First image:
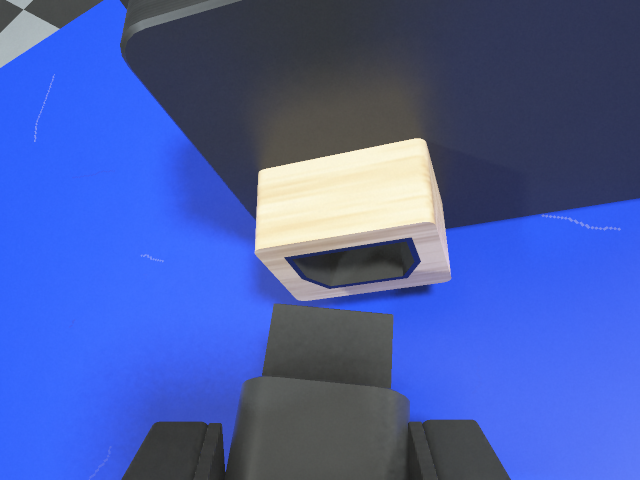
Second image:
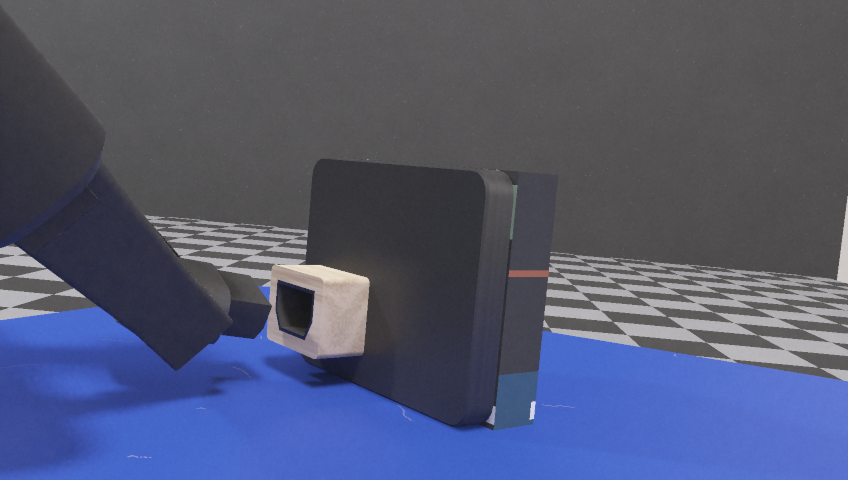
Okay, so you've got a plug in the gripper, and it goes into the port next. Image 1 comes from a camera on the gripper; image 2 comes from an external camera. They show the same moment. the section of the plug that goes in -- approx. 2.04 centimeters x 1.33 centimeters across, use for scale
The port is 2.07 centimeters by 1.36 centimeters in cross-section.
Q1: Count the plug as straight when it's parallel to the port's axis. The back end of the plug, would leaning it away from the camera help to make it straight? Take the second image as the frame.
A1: No
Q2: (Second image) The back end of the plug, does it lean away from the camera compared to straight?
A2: Yes
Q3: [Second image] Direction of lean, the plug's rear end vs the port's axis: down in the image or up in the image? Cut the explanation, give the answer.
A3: Up
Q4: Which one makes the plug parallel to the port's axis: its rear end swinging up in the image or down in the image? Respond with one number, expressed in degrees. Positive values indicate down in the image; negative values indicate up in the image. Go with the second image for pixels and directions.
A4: 9.4
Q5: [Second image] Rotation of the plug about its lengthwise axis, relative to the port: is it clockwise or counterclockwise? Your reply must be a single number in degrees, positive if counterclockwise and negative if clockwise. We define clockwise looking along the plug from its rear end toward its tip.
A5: -18.2
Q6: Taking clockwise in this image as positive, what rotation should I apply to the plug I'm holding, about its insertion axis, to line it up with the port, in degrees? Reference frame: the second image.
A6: -18.2°
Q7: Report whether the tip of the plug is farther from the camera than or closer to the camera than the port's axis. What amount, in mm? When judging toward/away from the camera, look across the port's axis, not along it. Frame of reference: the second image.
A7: 5 mm farther
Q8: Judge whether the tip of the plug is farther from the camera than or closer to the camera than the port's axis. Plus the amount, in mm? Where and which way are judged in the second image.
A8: 5 mm farther
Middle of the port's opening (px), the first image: (357,266)
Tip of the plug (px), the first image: (332,326)
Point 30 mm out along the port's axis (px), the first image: (364,433)
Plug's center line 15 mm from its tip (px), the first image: (324,407)
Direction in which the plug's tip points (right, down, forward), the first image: [0.10, -0.82, 0.56]
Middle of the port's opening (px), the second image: (293,310)
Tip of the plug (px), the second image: (254,309)
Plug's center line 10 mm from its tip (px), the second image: (224,304)
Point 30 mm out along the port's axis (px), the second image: (203,313)
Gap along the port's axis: 11 mm
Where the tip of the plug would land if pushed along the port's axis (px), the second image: (285,308)
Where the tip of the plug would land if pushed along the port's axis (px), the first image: (331,271)
